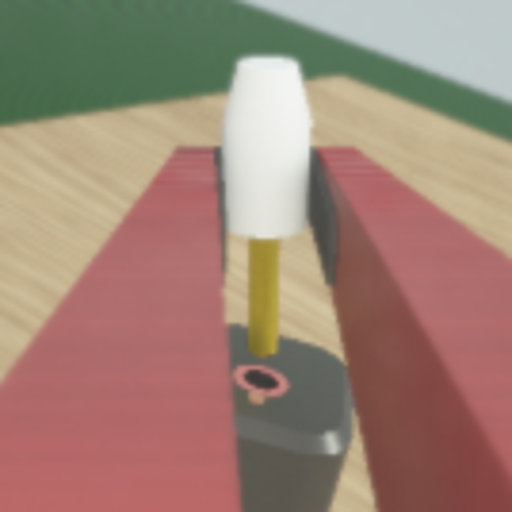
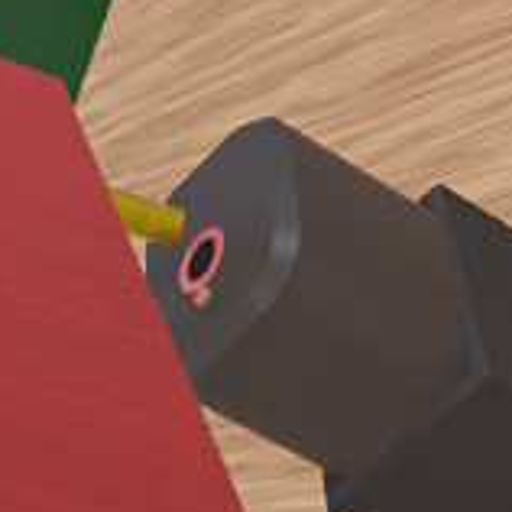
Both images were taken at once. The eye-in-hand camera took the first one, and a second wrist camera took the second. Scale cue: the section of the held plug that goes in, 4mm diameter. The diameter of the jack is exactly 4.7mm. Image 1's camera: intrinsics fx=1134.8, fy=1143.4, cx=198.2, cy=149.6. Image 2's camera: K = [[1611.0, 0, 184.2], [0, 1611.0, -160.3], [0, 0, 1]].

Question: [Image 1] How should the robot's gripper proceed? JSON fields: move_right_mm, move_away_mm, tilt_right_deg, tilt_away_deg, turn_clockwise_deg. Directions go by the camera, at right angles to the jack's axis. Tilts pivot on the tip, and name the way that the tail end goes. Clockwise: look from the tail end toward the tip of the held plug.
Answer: {"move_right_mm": 0.7, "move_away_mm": -3.6, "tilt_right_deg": 13, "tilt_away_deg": 0, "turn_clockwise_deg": 0}
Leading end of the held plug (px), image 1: (262, 352)
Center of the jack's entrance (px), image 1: (260, 380)
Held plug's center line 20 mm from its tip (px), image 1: (264, 207)
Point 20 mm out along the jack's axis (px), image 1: (298, 239)
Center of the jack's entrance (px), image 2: (201, 259)
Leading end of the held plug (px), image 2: (181, 230)
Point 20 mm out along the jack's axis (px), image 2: (41, 170)
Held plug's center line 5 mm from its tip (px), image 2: (137, 215)
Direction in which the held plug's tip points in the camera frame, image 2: [0.90, 0.36, 0.24]
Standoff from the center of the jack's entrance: 2 mm
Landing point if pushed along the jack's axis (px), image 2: (195, 238)
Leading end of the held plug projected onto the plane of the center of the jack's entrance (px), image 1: (258, 365)
